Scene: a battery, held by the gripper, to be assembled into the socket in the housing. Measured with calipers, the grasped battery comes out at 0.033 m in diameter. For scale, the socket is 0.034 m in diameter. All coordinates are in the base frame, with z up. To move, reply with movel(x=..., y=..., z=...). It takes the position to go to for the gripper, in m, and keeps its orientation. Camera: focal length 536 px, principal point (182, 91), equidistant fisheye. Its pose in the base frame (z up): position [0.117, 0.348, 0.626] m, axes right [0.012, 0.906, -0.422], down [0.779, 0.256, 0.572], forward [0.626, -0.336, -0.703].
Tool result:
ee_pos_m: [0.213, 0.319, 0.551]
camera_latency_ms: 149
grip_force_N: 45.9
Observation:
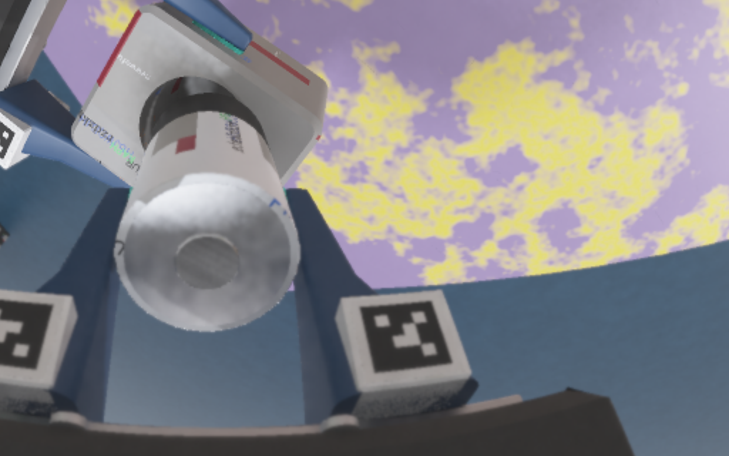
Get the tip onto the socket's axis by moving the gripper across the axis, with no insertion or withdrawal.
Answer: movel(x=0.211, y=0.313, z=0.551)
